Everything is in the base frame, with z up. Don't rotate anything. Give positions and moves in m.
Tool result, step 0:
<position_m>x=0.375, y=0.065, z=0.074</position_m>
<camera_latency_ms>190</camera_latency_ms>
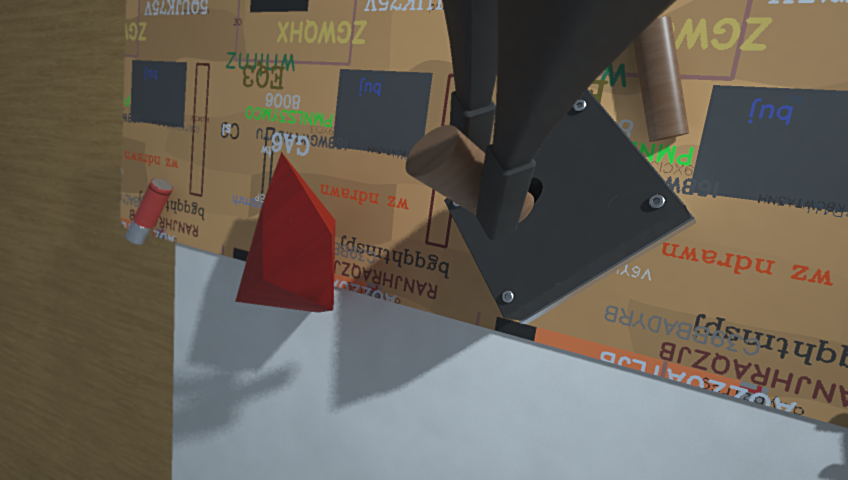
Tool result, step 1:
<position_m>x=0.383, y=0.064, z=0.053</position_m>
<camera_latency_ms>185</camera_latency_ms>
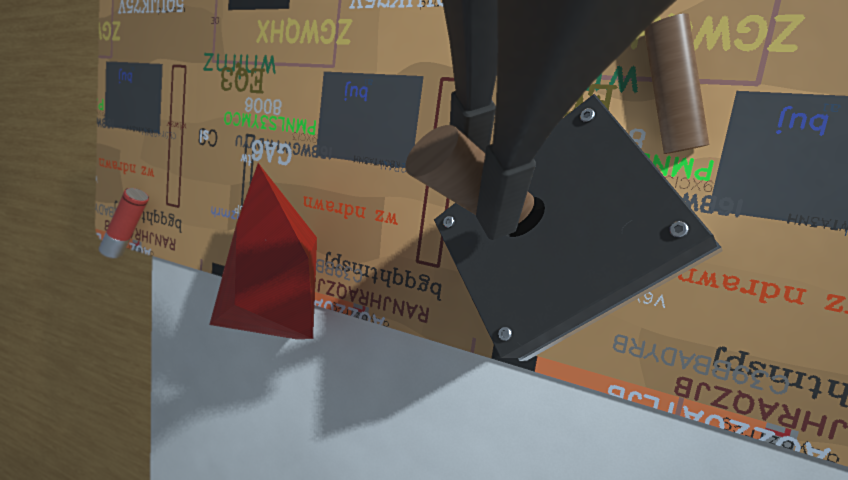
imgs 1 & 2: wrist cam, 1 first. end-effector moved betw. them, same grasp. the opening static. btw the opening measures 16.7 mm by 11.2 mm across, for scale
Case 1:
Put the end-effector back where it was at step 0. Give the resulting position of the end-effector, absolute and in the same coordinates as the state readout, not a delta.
x=0.375, y=0.065, z=0.074
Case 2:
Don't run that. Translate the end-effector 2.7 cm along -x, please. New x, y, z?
x=0.356, y=0.064, z=0.053
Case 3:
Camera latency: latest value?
185 ms
